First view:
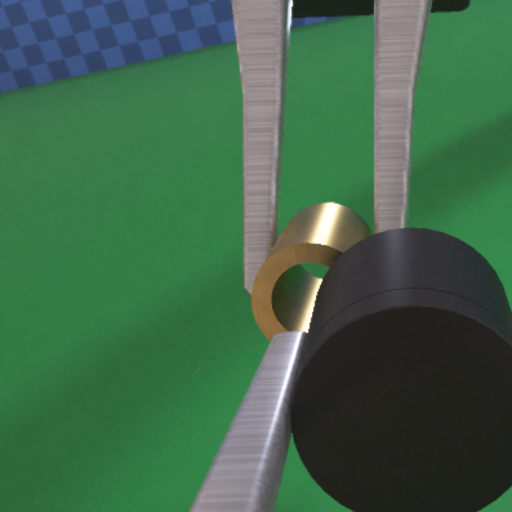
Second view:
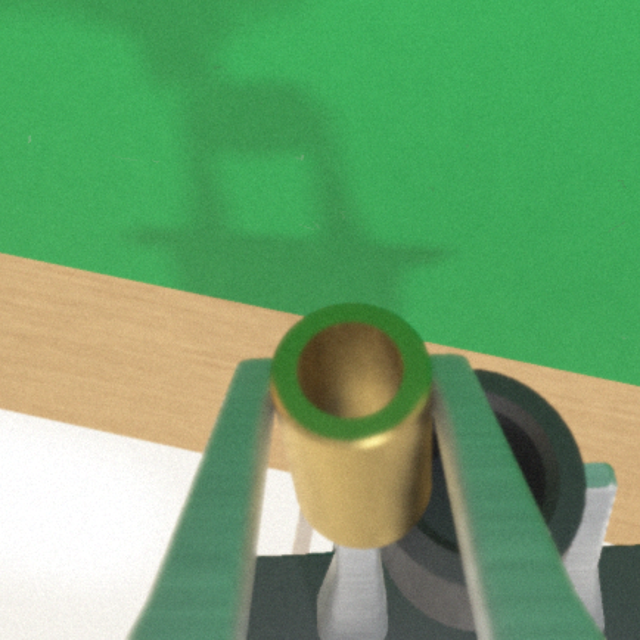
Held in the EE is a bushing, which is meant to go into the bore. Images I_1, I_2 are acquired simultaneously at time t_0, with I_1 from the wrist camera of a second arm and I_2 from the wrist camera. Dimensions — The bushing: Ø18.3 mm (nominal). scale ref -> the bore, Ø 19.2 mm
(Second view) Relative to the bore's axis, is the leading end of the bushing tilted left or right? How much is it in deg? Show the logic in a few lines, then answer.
Leading end at (362, 476)
20 mm back along its center line: (353, 398)
If it were straight, that would be at (353, 414)
The difference has a component of 0.5 px left
At about 8.55 px/mm, that's 0.5 / 8.55 = 0.1 mm
Its rear end leans asin(0.1 / 20) = 0° that way
=> 0 deg
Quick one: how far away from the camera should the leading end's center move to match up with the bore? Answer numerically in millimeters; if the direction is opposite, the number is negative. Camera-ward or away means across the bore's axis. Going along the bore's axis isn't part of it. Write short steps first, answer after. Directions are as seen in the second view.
The second view: leading end at (362, 476), bore at (475, 468)
The first view: leading end at (310, 300), bore at (411, 320)
Let g be the gap along the axis, d the offset away from the second view's camera, and s the offset to the right in the second view
s ≈ -15.2 mm
In the second view it looks -4.0 mm out along the axis: 0.34 g + 0.92 d + 0.17 s = -4.0
In the first view it looks 3.5 mm out along the axis: 0.47 g - 0.88 d + 0.07 s = 3.5
Solving: g = 4.0 mm, d = -3.0 mm
=> 3.0
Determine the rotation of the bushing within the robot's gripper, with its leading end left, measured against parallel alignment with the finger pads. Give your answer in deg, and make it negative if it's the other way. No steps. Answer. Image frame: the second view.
-2
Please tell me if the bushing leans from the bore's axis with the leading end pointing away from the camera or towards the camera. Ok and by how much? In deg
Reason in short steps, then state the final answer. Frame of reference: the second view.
If it were straight, the bushing would be seen about 19° from end-on
It's seen about 25° from end-on
Its rear end leans 25 - 19 = 6° away from the camera, so its leading end points towards the camera
=> 6 deg towards
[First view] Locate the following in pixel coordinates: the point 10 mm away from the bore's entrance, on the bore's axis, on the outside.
(409, 290)
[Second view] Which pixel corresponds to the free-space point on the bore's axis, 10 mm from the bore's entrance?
(479, 440)
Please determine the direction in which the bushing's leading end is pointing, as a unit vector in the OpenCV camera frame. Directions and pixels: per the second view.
[0.09, 0.75, 0.65]
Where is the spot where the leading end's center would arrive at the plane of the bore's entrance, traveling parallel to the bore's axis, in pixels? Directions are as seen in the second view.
(363, 486)
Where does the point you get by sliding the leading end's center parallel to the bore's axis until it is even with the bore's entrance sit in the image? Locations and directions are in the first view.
(307, 312)
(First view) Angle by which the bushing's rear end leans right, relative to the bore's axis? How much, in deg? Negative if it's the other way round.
1
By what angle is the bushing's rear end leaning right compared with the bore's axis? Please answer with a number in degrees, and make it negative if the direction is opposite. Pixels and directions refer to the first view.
1
